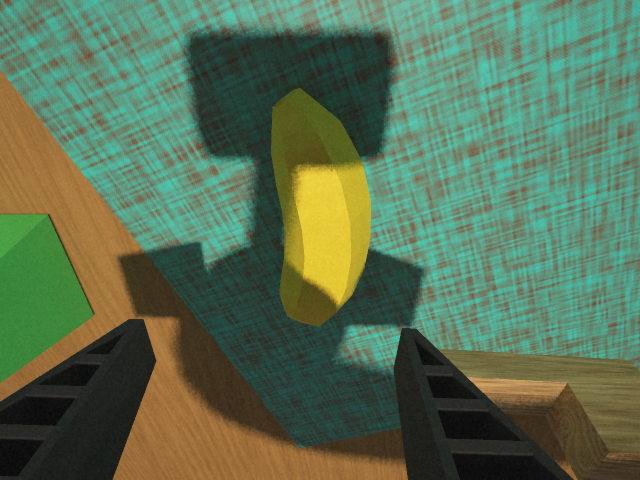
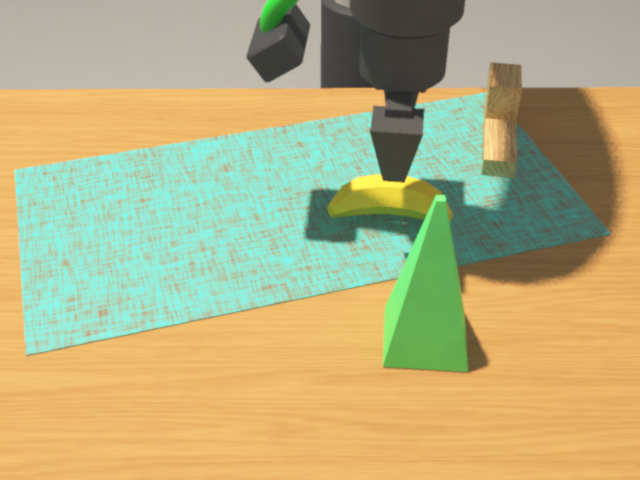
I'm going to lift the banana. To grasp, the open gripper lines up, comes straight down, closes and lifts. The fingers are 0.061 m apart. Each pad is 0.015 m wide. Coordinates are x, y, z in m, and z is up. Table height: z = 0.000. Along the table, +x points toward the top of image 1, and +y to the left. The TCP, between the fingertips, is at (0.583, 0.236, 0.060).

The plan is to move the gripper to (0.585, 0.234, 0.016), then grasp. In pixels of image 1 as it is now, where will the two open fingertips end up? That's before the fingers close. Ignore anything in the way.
(205, 237) and (385, 243)

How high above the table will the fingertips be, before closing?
0.016 m

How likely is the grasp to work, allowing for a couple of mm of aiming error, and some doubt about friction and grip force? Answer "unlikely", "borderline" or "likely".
borderline

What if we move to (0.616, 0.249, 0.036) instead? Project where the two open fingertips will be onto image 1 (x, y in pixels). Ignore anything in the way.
(105, 175) and (347, 184)

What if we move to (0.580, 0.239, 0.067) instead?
(129, 374) and (387, 383)

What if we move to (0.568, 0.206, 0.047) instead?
(279, 344) and (486, 351)
